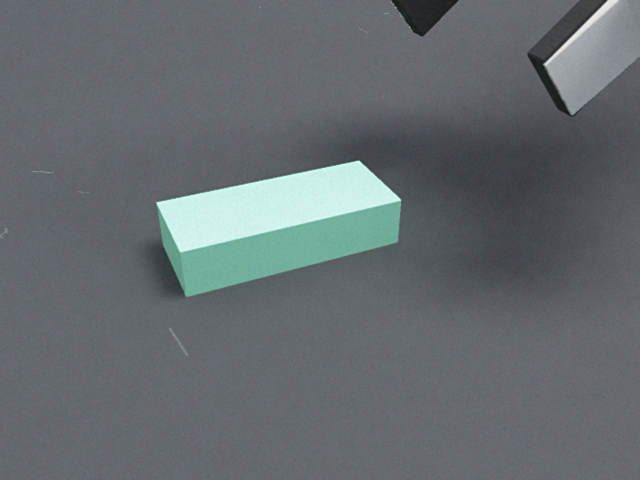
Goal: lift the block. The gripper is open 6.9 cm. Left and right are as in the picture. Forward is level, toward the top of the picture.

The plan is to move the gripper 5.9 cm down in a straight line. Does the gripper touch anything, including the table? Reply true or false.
true
